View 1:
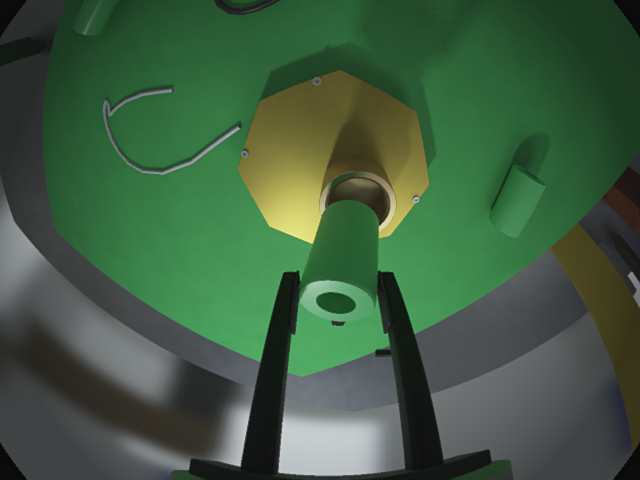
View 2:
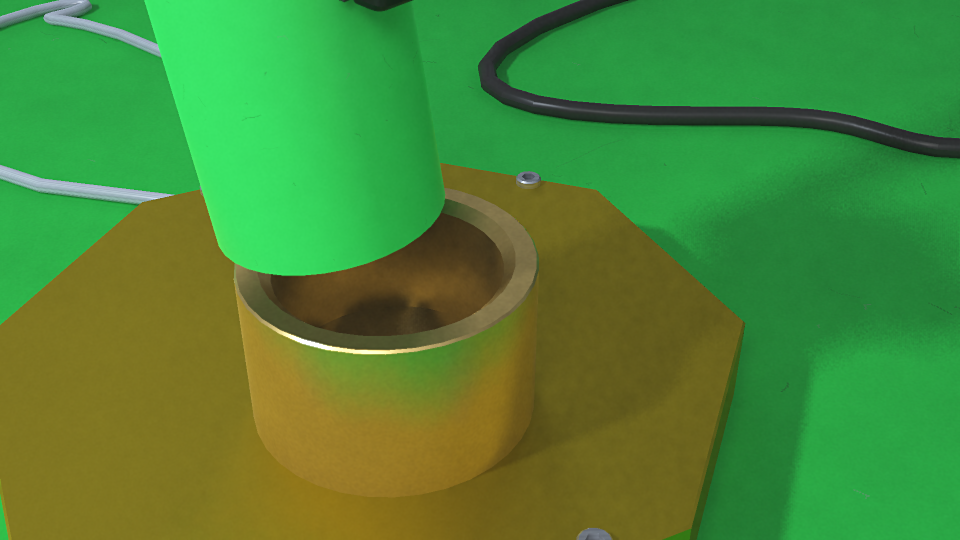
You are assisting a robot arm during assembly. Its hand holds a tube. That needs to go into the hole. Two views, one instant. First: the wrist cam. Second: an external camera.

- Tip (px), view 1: (349, 224)
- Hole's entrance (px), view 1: (358, 207)
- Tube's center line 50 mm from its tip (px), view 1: (338, 287)
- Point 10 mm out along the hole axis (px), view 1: (358, 215)
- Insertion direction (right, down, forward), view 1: [0.08, -0.63, 0.77]
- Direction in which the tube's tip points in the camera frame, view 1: [0.20, -0.67, 0.71]
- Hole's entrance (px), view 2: (387, 257)
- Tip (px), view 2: (331, 210)
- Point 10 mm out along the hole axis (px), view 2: (384, 208)
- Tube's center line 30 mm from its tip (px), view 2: (291, 42)
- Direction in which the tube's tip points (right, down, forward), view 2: [0.13, 0.83, 0.54]
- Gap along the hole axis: 10.9 mm
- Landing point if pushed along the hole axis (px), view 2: (335, 264)
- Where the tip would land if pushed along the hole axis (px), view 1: (349, 215)
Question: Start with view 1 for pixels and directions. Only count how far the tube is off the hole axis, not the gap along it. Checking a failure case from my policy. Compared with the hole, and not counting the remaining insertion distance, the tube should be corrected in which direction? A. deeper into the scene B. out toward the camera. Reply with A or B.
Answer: B
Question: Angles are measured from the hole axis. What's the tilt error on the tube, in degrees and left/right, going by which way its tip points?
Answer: 7° right
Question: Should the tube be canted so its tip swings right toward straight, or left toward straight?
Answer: Left
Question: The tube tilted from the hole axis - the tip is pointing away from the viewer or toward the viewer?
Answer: Toward
